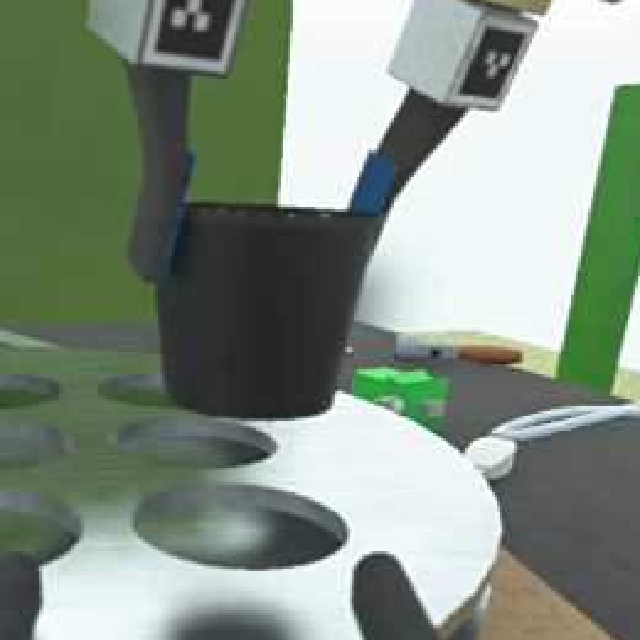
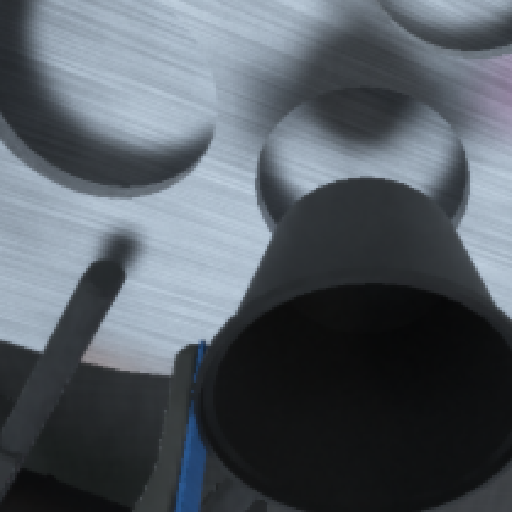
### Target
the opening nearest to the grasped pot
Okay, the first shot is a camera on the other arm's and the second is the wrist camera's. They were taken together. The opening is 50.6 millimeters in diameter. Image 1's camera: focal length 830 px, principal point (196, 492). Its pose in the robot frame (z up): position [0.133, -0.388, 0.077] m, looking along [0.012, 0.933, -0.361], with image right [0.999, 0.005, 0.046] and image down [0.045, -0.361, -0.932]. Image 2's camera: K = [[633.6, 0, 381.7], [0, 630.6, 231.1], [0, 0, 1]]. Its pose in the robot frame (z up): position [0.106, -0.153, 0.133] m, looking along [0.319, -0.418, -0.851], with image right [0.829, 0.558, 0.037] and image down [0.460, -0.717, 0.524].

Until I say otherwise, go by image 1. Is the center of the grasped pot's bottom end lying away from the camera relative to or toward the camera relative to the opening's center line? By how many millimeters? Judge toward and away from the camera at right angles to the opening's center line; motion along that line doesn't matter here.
0 mm

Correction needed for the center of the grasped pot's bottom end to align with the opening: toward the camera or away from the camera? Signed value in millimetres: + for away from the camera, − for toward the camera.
0
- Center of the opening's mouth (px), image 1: (239, 521)
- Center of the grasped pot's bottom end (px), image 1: (248, 397)
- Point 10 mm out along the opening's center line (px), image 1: (242, 481)
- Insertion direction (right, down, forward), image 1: [-0.05, 0.93, 0.36]
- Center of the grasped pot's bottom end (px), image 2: (365, 261)
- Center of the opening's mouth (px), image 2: (363, 190)
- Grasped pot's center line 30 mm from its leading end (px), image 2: (368, 370)
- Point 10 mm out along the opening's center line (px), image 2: (364, 211)
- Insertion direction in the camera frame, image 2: [-0.04, -0.52, 0.85]
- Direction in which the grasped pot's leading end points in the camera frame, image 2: [-0.04, -0.52, 0.85]
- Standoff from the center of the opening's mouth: 30 mm
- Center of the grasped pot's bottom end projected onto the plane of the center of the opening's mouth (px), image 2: (363, 190)
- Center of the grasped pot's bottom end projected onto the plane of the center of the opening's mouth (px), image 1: (239, 521)

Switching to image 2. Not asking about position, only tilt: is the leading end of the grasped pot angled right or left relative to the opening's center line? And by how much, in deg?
0°

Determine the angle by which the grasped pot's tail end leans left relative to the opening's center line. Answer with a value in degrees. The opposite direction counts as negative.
0
